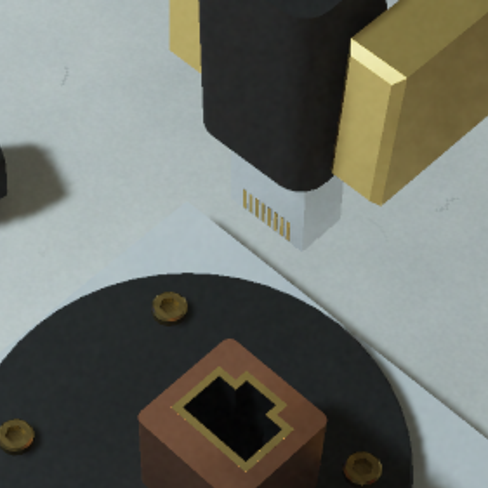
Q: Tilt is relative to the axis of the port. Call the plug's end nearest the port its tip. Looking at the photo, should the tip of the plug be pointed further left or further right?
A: It should be pointed further left.

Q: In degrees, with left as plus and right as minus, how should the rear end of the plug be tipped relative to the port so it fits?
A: -2°

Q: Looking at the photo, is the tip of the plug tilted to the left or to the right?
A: To the right.

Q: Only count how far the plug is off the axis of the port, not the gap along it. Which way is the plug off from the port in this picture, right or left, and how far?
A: Right, 4.9 mm

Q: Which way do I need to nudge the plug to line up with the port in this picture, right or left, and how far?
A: Left, 4.9 mm

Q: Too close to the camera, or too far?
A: Too far.

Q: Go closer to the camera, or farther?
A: Closer.
